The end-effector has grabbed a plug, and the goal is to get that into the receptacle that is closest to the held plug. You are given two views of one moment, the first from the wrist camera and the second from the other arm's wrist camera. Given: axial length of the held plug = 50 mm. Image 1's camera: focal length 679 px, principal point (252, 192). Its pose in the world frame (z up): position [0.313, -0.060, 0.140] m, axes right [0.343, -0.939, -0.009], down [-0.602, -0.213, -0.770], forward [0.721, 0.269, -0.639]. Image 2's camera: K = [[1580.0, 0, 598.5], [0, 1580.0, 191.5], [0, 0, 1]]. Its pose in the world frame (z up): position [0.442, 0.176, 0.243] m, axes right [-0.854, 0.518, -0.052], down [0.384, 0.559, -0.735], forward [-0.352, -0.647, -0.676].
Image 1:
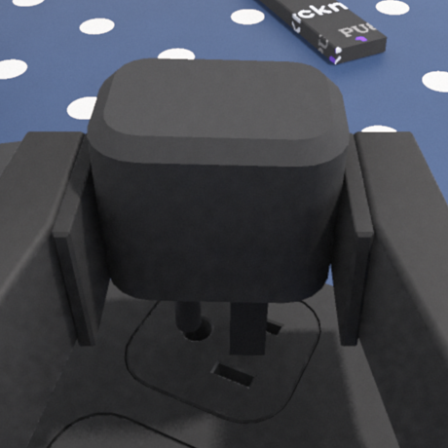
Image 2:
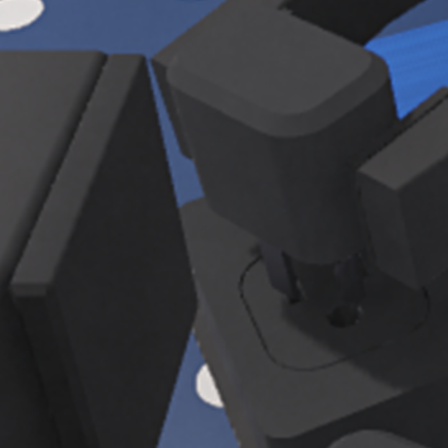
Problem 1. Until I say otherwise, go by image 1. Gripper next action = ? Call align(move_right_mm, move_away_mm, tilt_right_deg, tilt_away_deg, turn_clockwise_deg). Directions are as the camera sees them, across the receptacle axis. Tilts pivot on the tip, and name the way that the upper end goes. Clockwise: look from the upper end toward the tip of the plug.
align(0.7, -0.6, -2, 1, 25)
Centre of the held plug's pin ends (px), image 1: (219, 324)
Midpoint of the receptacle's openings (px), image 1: (224, 338)
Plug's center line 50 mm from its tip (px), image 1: (220, 98)
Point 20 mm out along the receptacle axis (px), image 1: (220, 265)
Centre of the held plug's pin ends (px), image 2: (331, 283)
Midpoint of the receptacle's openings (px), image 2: (333, 293)
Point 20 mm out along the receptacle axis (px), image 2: (314, 214)
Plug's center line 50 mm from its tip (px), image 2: (274, 60)
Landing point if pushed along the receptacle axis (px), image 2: (334, 297)
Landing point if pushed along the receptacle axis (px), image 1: (220, 336)
